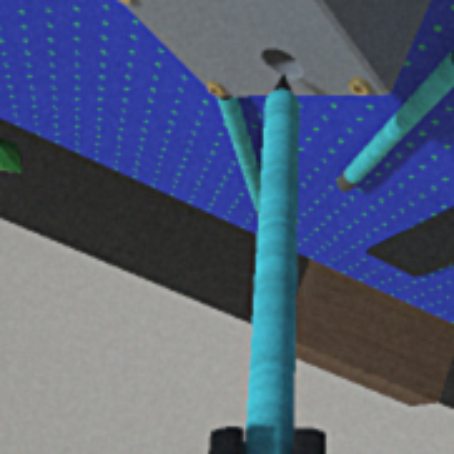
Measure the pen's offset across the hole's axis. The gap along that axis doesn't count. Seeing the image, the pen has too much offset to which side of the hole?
The right
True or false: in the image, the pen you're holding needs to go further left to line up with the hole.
True
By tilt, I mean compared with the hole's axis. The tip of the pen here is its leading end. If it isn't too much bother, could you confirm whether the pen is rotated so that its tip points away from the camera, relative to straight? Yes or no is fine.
Yes
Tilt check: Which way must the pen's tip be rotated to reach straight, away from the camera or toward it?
The tip must be rotated 30.9° toward the camera.
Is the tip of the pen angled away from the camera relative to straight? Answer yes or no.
yes
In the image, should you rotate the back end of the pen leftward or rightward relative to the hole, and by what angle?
Leftward, 13.1°
